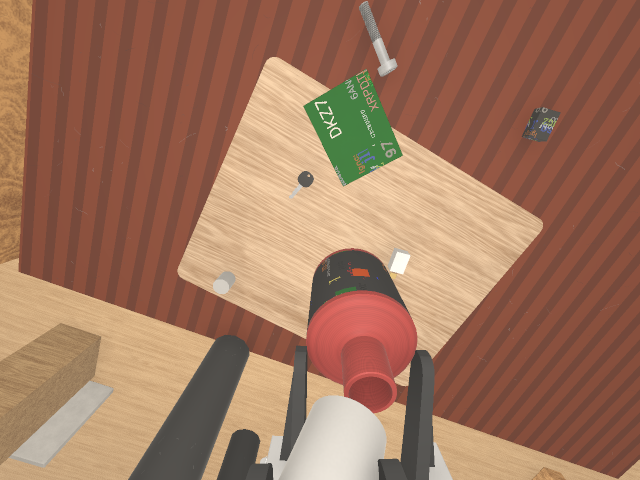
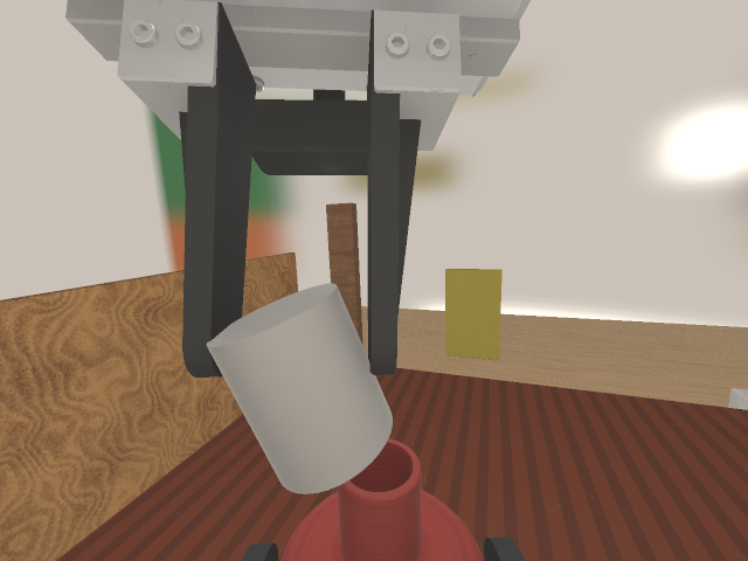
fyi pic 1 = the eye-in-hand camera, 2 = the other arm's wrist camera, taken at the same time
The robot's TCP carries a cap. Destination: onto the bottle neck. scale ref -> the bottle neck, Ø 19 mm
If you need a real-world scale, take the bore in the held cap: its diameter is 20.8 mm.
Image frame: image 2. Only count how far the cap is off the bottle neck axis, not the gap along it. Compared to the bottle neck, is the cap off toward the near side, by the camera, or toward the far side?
Toward the near side, 3.3 mm.

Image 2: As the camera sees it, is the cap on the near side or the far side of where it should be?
the near side

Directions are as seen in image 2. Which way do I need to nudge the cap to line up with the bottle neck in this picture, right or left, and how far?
Right, 9.1 mm

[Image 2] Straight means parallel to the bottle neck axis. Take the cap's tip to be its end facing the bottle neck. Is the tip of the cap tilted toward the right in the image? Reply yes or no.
yes
